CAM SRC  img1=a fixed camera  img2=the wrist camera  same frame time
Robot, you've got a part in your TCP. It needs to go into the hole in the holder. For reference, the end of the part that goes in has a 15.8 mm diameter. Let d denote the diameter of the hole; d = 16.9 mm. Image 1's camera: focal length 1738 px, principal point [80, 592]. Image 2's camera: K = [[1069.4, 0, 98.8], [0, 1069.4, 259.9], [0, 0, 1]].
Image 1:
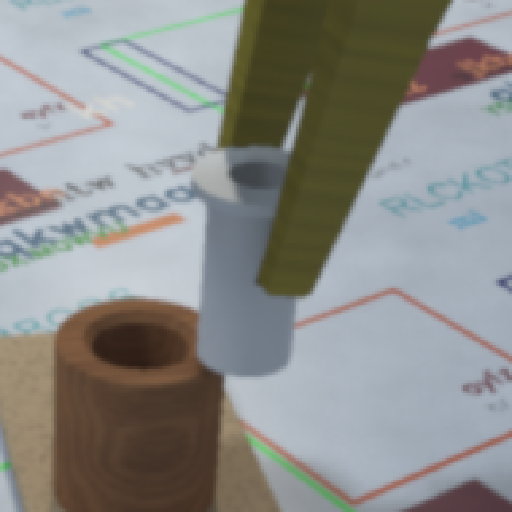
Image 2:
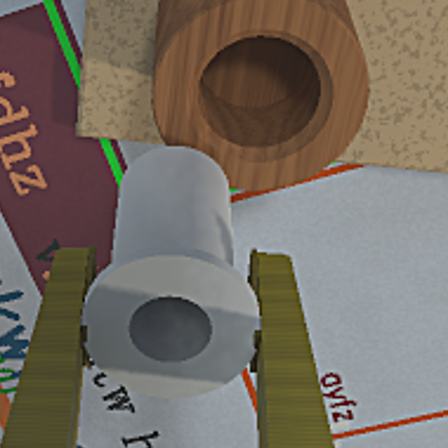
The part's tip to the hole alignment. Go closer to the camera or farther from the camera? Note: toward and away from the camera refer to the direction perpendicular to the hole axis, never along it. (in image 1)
farther
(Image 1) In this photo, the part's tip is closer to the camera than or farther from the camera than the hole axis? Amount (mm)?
closer, 5 mm
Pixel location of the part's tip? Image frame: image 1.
[243, 352]
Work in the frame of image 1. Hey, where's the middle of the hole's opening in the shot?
[140, 339]
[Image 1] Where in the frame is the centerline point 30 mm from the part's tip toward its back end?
[258, 186]
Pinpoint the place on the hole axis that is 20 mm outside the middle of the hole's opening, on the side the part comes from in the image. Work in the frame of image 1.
[145, 233]
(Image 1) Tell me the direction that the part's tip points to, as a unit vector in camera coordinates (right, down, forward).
[-0.02, 0.78, 0.62]
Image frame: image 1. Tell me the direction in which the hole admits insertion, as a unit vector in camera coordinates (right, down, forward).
[-0.02, 0.78, 0.62]
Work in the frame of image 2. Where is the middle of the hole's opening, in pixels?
[259, 98]
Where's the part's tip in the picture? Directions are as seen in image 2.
[174, 194]
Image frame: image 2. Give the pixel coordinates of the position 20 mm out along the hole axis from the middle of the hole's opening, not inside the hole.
[267, 169]
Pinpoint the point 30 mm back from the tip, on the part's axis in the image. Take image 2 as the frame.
[170, 320]
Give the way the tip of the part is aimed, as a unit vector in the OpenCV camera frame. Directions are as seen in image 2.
[0.07, -0.55, 0.83]
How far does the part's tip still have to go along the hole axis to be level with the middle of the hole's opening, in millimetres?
2 mm
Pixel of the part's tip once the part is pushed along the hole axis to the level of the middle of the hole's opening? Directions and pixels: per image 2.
[174, 188]
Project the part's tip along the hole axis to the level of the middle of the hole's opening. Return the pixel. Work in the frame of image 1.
[243, 361]
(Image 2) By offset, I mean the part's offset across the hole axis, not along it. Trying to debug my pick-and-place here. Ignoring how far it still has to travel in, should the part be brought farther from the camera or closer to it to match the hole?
Closer
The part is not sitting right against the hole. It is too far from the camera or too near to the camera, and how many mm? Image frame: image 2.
Too far from the camera, by 14 mm.
